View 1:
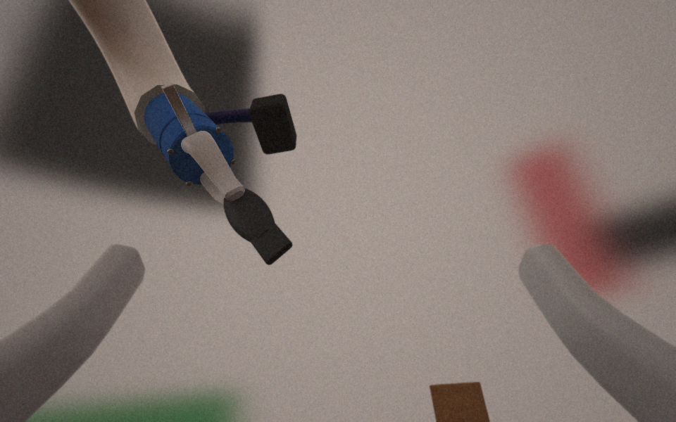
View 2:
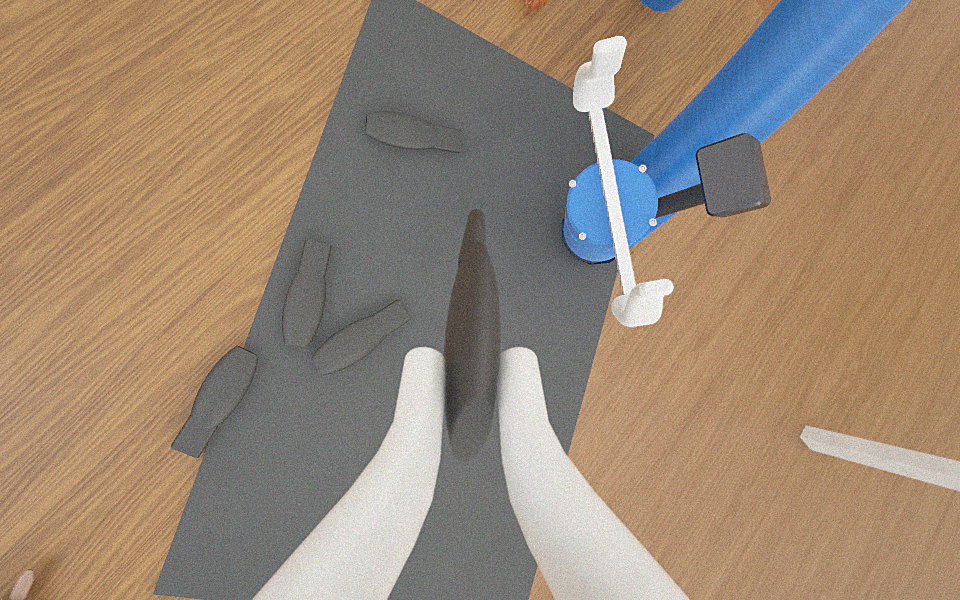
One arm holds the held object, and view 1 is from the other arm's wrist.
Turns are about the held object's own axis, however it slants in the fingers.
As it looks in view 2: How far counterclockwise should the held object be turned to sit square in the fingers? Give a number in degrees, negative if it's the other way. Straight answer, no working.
13

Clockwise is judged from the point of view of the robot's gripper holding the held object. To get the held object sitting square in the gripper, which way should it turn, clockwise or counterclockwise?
Counterclockwise

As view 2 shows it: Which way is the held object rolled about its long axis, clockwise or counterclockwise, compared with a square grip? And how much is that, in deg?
Clockwise, 13°
